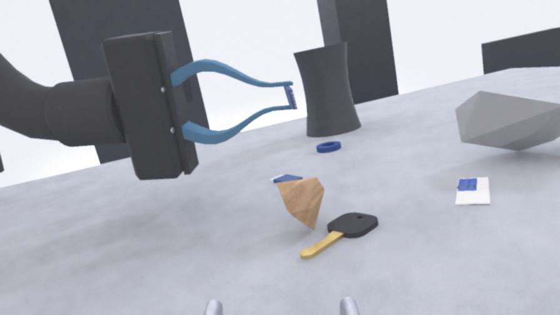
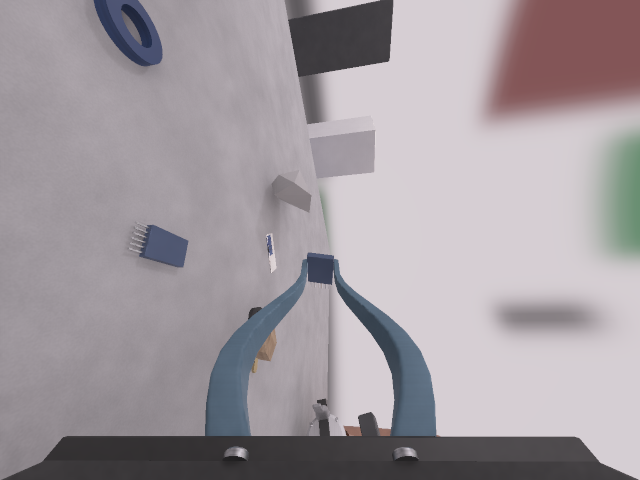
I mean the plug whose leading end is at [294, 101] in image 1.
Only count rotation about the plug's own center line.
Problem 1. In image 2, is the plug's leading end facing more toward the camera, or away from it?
Away
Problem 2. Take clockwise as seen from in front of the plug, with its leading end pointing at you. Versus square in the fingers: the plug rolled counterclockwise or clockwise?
Counterclockwise
